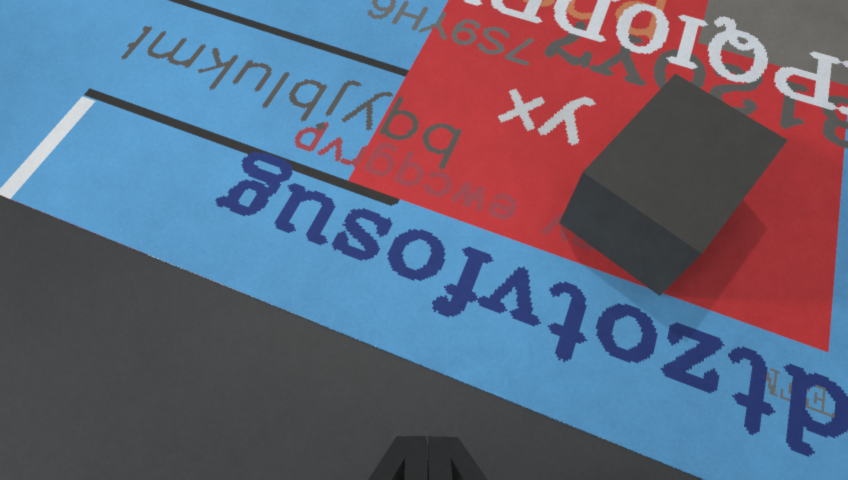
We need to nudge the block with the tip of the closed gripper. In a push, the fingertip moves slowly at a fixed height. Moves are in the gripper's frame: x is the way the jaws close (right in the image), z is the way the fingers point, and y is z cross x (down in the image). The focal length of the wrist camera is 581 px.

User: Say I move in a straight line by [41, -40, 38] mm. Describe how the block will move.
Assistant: It slides, and turns clockwise by about 15° (seen from above).

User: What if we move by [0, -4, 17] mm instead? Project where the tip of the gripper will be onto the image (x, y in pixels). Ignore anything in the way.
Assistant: [425, 393]
